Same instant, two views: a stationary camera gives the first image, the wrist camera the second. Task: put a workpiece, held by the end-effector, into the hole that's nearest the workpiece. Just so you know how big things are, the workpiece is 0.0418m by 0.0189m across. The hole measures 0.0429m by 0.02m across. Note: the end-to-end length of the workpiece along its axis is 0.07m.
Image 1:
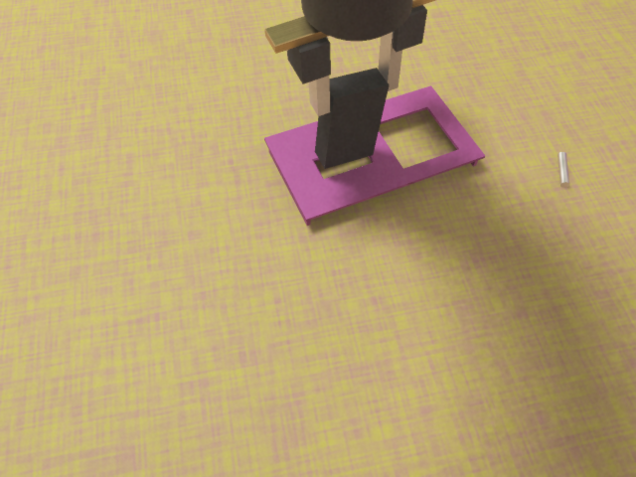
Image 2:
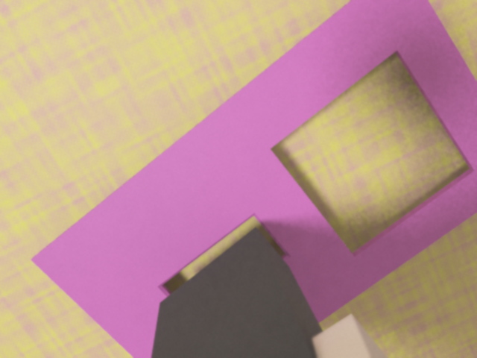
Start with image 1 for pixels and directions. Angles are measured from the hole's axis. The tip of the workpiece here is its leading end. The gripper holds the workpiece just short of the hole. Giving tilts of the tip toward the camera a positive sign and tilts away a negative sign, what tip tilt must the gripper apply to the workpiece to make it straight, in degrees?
-2°

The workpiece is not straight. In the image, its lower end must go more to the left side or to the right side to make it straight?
right
